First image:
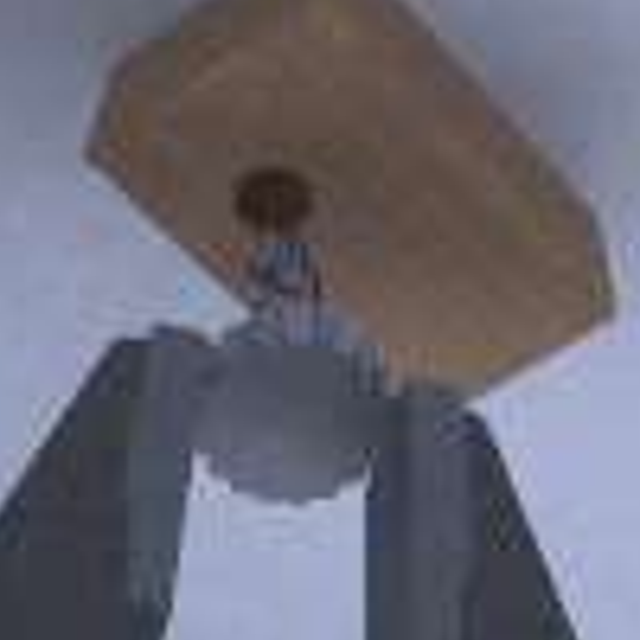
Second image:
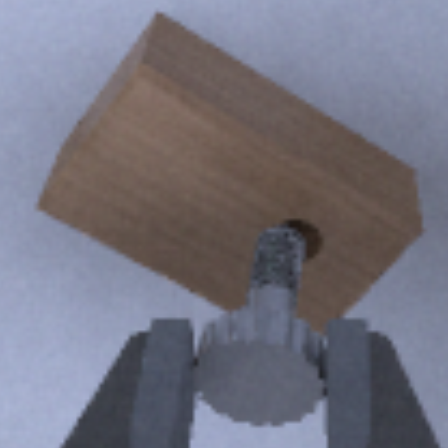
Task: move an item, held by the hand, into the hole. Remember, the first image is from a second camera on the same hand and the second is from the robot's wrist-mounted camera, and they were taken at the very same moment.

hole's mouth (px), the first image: (272, 200)
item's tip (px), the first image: (281, 258)
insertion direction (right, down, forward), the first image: [0.00, -0.45, 0.89]
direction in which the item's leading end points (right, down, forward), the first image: [-0.11, -0.36, 0.93]
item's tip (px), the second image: (281, 242)
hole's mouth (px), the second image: (295, 241)
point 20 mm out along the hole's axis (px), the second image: (292, 323)
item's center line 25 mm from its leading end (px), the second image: (260, 366)
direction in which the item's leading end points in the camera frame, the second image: [0.08, -0.55, 0.83]
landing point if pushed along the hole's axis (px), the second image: (282, 223)
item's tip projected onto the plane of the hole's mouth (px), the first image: (283, 230)
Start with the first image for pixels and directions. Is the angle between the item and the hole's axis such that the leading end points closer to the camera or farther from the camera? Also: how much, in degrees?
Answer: farther, 6 deg
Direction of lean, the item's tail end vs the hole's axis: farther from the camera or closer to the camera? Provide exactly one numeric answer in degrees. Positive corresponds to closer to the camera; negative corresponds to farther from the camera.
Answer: 6
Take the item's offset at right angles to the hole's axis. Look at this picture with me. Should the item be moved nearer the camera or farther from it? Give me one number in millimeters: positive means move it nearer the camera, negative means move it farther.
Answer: +4.0 mm
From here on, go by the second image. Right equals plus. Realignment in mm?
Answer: 2.4 mm
